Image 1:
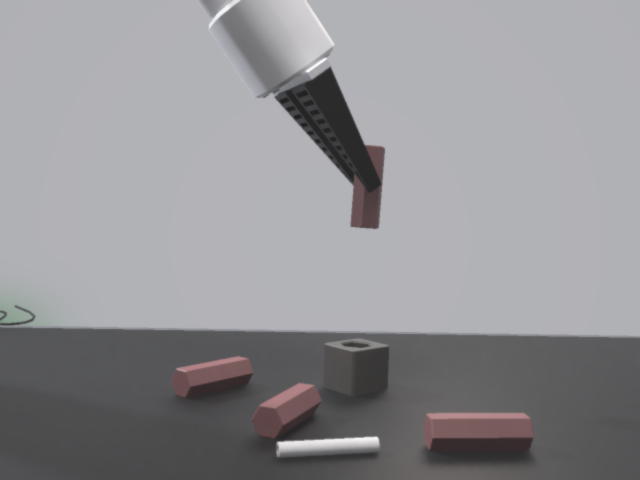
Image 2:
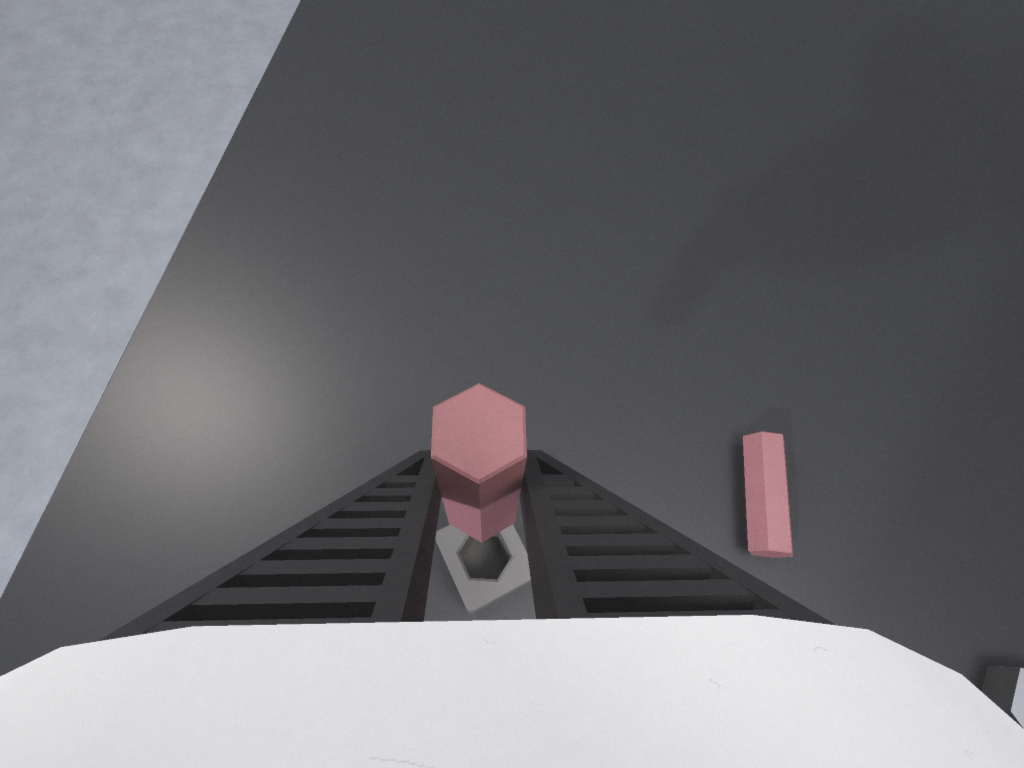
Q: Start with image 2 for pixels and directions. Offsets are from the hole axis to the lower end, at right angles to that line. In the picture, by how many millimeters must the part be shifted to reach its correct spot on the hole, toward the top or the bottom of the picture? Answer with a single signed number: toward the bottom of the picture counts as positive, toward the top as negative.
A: +3.2 mm
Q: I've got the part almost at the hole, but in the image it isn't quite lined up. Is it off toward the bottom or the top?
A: top
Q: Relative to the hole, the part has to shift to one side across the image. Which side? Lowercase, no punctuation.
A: right
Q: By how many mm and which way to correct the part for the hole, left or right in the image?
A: 1.7 mm right
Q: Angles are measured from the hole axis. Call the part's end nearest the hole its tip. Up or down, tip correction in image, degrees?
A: Up 3°
